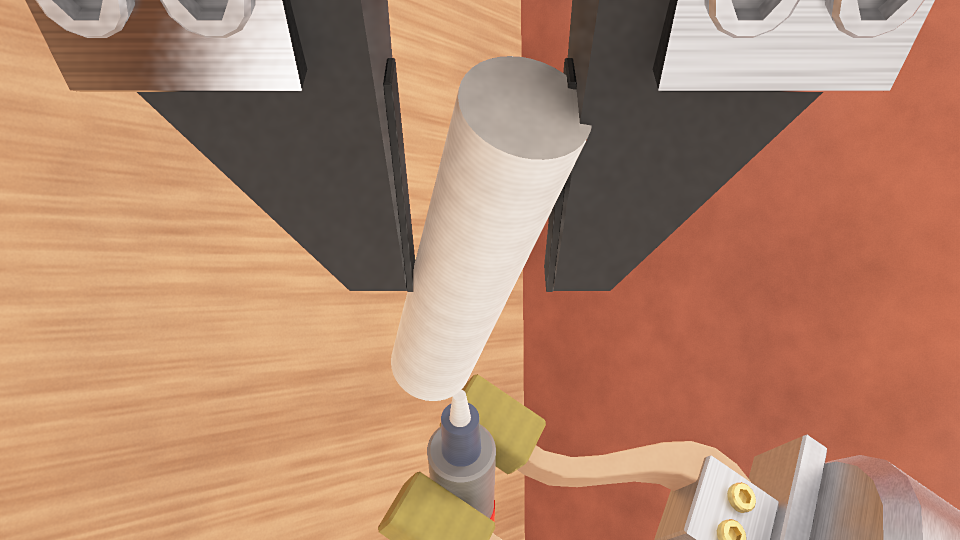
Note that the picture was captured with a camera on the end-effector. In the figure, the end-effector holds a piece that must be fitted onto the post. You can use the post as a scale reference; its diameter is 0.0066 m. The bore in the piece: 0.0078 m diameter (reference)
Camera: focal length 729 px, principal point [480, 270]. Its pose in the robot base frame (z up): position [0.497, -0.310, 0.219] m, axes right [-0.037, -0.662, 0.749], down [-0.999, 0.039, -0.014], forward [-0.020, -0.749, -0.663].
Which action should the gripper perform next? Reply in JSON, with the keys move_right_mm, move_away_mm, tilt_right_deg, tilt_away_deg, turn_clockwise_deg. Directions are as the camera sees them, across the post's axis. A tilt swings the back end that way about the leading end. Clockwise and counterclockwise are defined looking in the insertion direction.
{"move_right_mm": 3.8, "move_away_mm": -0.6, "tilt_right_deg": -11, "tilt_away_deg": 11, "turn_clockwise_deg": 0}
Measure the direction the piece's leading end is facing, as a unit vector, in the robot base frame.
[-0.52, -0.47, -0.71]
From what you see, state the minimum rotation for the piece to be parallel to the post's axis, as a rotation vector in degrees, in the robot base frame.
[-8, 13, -2]
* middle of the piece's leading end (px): [431, 363]
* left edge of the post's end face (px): [452, 395]
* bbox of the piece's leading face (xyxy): [391, 327, 470, 401]
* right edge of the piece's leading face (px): [470, 363]
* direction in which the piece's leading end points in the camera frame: [-0.21, 0.51, 0.83]
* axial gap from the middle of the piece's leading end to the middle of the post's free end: 7.8 mm
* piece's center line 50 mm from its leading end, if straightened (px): [403, 47]
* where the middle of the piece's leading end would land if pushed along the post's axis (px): [433, 393]
